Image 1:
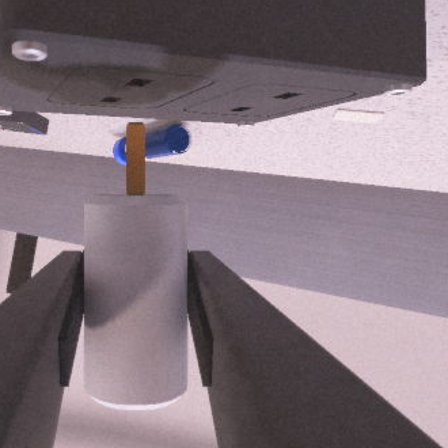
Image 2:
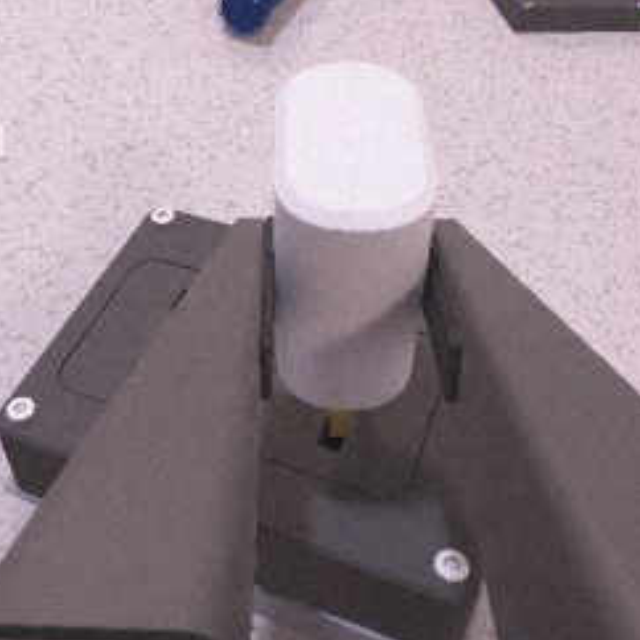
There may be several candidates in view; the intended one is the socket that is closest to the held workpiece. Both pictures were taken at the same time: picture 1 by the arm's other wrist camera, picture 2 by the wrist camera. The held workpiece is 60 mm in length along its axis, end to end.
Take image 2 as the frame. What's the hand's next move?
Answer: Twist the held workpiece 21° clockwise, as seen from its rear end. Move the held workpiece 2.8 mm right and 4.7 mm away from the camera. Then guide it straight in.
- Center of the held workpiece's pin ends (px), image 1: [135, 130]
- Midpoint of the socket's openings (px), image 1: [123, 92]
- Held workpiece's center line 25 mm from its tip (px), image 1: [135, 230]
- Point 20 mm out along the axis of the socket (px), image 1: [123, 168]
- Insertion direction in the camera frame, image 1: [0.00, -1.00, 0.03]
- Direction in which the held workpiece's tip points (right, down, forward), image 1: [0.00, -1.00, 0.03]
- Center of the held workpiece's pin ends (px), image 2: [337, 377]
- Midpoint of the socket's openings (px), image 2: [350, 392]
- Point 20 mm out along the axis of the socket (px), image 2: [355, 328]
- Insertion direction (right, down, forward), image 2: [0.04, 0.74, 0.67]
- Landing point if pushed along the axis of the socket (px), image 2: [335, 410]
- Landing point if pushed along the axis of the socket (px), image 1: [135, 88]
